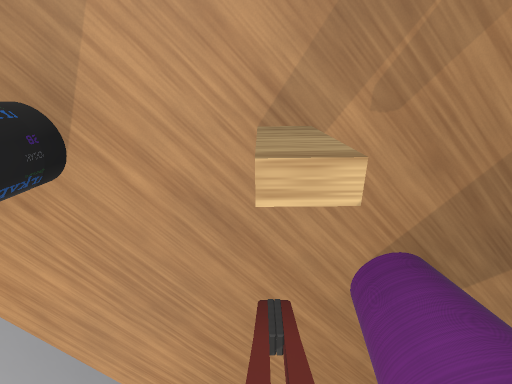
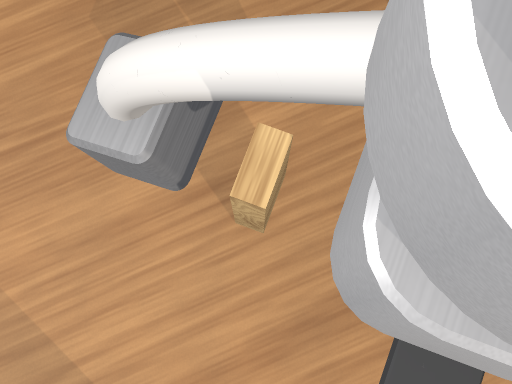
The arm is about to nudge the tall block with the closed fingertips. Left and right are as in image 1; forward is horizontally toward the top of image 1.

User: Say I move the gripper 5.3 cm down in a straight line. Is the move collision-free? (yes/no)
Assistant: yes
